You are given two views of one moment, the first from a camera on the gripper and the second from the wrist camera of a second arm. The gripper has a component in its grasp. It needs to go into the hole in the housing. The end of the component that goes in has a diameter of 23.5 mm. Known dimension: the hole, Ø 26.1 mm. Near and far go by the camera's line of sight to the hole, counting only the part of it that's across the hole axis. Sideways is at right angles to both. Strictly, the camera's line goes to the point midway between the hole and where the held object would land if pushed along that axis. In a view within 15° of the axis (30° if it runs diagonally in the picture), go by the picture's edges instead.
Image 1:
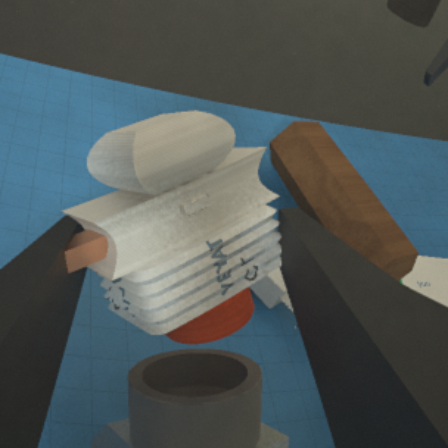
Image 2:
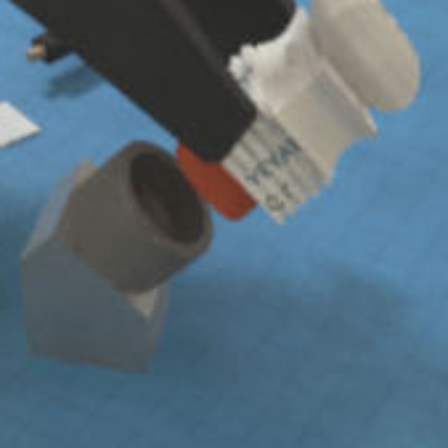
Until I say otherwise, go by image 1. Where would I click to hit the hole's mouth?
(194, 373)

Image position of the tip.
(209, 319)

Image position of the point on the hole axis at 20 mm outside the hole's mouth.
(193, 302)

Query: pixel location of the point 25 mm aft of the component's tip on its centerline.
(183, 234)

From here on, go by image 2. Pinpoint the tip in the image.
(206, 184)

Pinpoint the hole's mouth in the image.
(168, 198)

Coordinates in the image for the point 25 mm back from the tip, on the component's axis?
(287, 111)

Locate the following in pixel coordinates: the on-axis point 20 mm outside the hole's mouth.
(226, 153)

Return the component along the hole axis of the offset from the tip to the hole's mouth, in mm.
13.7

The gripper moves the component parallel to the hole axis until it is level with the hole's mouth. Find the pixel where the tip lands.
(167, 213)

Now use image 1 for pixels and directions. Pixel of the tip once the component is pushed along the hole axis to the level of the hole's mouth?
(209, 366)

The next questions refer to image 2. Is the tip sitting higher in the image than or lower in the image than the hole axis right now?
Lower

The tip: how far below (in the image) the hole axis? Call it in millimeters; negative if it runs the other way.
+2.9

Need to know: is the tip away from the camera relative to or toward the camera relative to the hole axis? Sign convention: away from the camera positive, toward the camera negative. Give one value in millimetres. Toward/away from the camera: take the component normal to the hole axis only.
-4.5

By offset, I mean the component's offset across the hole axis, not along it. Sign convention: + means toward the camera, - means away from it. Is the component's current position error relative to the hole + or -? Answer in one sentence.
The error is +.

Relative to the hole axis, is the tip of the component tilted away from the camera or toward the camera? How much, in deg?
15.3° toward

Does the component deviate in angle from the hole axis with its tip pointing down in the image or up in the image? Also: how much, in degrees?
4.8° down

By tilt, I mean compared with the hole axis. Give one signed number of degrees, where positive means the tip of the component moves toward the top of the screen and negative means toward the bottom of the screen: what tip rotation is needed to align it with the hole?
4.8

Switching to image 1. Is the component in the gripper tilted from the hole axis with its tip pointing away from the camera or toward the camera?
Away
